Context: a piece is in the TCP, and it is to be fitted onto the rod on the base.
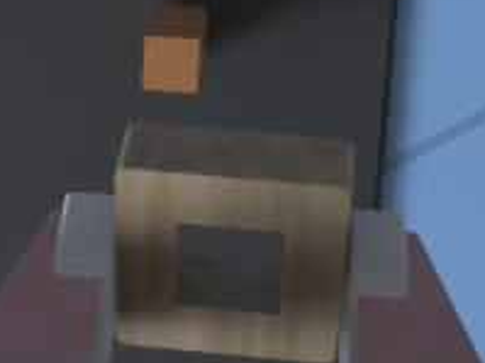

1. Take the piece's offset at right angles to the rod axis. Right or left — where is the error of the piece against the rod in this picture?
Right
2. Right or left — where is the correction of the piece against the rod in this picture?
Left
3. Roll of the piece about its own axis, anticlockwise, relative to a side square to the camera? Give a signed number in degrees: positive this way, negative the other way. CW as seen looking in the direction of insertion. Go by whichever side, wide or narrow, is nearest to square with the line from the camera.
4.7
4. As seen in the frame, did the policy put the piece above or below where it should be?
Below
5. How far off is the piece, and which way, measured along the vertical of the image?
5.4 mm toward the bottom
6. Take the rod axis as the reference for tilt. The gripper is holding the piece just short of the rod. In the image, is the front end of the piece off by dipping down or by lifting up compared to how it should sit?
up
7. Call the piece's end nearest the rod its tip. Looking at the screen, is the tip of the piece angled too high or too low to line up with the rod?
Too high
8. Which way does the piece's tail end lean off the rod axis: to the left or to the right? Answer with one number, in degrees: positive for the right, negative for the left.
-4.4
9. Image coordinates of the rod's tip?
(170, 64)
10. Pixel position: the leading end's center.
(236, 218)
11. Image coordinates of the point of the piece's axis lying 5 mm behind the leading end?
(231, 252)
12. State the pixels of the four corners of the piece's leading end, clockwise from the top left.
(127, 119), (355, 138), (337, 311), (128, 291)
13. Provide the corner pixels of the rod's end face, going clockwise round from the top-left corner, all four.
(144, 36), (199, 39), (196, 92), (142, 89)
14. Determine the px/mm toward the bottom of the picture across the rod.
8.0
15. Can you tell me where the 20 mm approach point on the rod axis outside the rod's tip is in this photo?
(160, 98)
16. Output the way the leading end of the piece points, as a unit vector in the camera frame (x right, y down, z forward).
[0.12, -0.60, 0.79]
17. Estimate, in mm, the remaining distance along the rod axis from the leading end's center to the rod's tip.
Unclear when looking along the axis: about 43 to 64 mm. A side view would help.
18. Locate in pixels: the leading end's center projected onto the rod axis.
(141, 162)
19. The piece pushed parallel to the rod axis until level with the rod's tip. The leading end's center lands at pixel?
(242, 108)
